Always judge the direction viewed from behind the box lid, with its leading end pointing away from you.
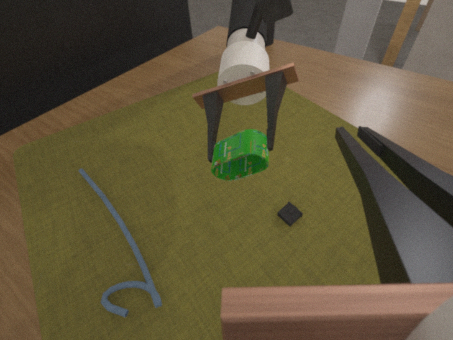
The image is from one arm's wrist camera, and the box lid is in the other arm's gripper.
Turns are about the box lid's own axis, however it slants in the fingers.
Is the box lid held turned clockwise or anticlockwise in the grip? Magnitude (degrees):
15.1° clockwise
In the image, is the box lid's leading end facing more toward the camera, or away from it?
toward
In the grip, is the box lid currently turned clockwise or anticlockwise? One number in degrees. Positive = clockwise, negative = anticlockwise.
15.1
